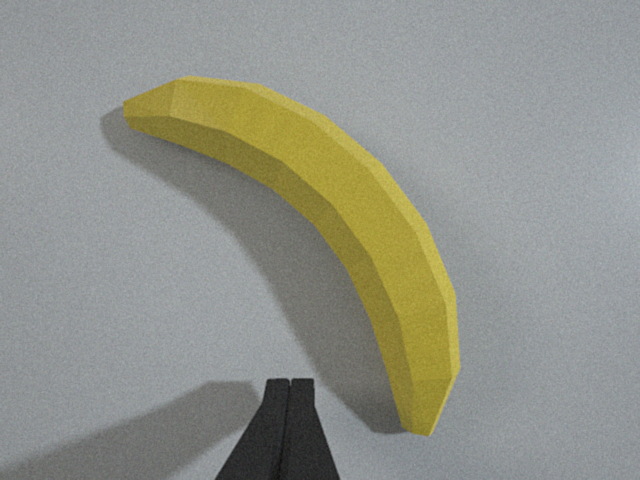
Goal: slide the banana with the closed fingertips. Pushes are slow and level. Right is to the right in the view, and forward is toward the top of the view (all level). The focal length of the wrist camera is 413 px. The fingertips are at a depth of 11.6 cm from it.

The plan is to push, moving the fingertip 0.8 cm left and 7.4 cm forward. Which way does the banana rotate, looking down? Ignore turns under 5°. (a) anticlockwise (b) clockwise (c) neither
b

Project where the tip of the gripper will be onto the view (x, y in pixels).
(265, 135)

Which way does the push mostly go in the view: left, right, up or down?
up

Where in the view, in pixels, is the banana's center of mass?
(328, 212)

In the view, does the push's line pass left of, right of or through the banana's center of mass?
Left of it

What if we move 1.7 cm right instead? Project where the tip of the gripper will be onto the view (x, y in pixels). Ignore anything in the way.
(353, 396)
